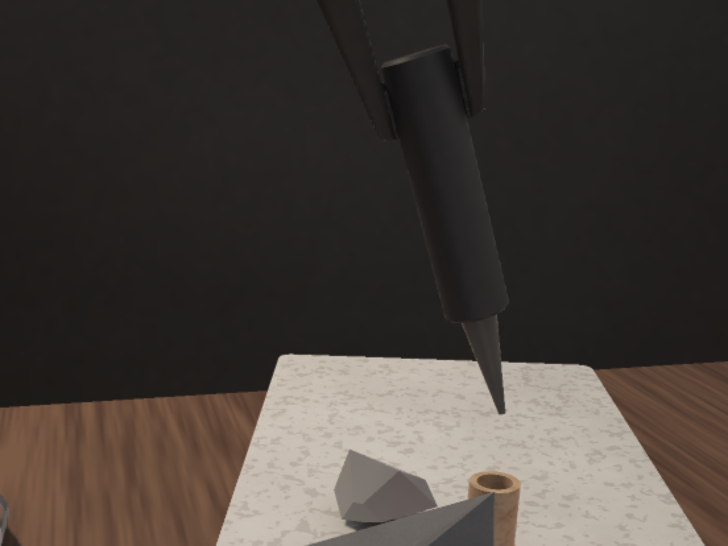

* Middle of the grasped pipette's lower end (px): (502, 413)
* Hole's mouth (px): (494, 481)
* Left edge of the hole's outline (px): (476, 480)
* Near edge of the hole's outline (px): (494, 489)
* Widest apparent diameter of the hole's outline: 37 px
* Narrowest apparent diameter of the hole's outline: 15 px
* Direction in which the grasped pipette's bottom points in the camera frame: [0.27, 0.89, 0.35]
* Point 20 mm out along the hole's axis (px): (499, 425)
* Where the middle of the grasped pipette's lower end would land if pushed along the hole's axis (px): (495, 484)

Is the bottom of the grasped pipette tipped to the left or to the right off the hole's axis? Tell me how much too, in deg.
17° right

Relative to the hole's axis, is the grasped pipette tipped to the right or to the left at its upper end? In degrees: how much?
17° left

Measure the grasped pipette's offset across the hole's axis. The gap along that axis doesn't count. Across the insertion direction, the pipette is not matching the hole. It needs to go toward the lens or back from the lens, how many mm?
Back from the lens, 2 mm.

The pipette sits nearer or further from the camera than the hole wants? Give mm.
Nearer, 2 mm.
